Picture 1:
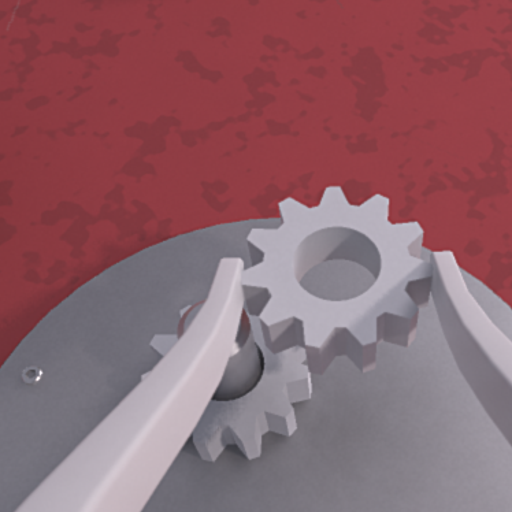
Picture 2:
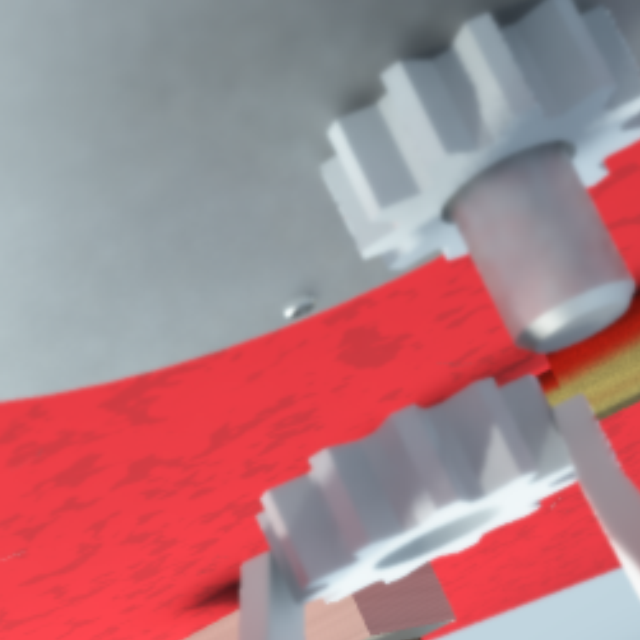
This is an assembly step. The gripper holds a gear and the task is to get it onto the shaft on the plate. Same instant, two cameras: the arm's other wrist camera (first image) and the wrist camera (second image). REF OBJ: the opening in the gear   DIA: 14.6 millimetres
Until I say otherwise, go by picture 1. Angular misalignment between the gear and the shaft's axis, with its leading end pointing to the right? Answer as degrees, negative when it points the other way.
0.2
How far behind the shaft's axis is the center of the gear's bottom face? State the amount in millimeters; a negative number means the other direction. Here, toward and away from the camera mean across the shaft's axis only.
0.9
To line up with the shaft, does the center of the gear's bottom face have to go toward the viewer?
yes
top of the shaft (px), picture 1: (212, 325)
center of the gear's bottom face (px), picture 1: (338, 294)
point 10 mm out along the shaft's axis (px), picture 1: (202, 295)
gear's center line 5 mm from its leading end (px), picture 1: (337, 278)
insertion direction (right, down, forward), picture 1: [-0.03, 0.50, 0.87]
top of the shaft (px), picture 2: (581, 328)
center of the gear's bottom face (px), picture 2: (396, 450)
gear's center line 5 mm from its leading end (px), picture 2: (417, 494)
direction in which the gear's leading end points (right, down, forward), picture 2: [-0.41, -0.89, 0.20]
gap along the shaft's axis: 1.5 mm
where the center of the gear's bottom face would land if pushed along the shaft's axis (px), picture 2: (390, 437)
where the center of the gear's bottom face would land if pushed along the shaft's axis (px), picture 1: (338, 298)
